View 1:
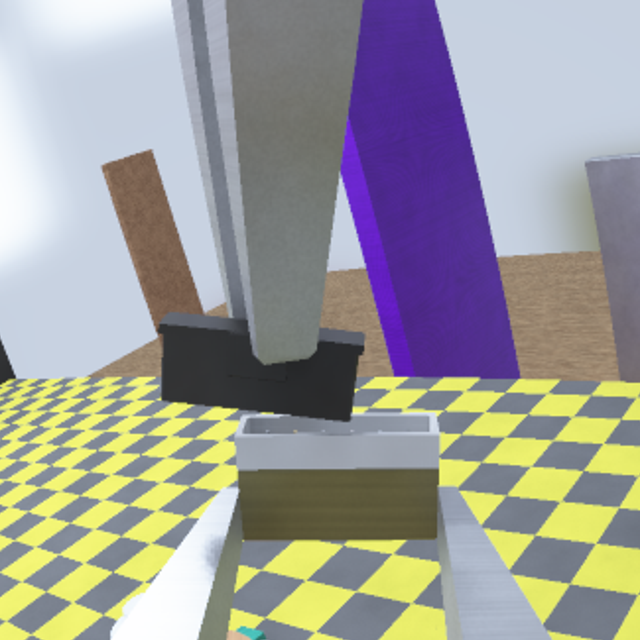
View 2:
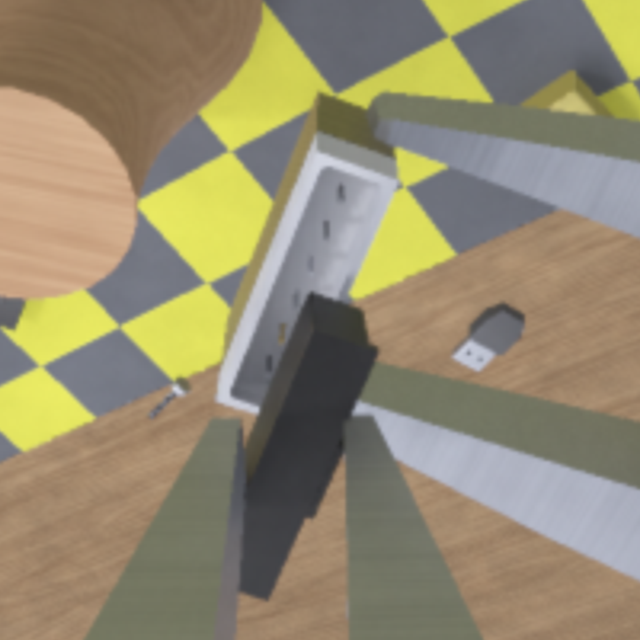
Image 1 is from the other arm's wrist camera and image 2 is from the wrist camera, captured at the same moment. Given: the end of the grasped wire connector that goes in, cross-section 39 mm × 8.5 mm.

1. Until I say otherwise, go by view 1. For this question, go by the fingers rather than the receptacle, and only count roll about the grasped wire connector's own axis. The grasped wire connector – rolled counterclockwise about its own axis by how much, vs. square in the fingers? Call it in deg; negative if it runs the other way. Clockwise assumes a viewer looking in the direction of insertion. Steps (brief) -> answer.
Across its leading end, its midline runs from [164, 394] to [351, 415]
Square in the fingers, that would run from [163, 408] to [345, 401]
So it's rolled about 23° clockwise
Answer: -23

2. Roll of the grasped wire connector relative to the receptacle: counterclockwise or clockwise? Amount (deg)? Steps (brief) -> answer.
Across its leading end, its midline runs from [164, 394] to [351, 415]
Matched to the receptacle, that would run from [164, 394] to [351, 414]
So it's rolled about 1° clockwise
Answer: 1 degree clockwise

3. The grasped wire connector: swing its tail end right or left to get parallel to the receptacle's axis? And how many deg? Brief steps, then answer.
Leading end at [257, 404]
10 mm back along its center line: [260, 358]
If it were straight, that would be at [253, 358]
The difference has a component of 6.7 px right
At about 4.97 px/mm, that's 6.7 / 4.97 = 1.3 mm
Its tail end leans asin(1.3 / 10) = 7° that way, so its leading end points left
Answer: 7 degrees left

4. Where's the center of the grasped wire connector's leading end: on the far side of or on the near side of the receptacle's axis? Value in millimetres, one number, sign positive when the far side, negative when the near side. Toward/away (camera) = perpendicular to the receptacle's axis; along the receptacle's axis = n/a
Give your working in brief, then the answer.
View 1: leading end at [257, 404], receptacle at [337, 424]
View 2: leading end at [287, 418], receptacle at [303, 296]
Let g be the gap along the axis, d the offset away from view 1's camera, and s the offset to the right in view 1
s ≈ -16.5 mm
In view 1 it looks 4.6 mm out along the axis: 0.92 g + 0.39 d + 0.02 s = 4.6
In view 2 it looks -1.8 mm across the axis (right is positive): -0.97 d + 0.23 s = -1.8
Solving: g = 6.2 mm, d = -2.1 mm
Answer: -2.1
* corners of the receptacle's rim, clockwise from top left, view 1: [247, 417], [429, 414], [433, 431], [241, 434]
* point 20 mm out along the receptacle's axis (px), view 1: [334, 333]
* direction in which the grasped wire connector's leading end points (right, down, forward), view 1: [-0.11, 0.89, 0.44]
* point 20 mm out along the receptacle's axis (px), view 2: [300, 369]
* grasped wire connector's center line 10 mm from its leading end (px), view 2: [288, 450]
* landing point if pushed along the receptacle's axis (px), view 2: [288, 394]
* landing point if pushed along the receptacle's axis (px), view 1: [259, 432]
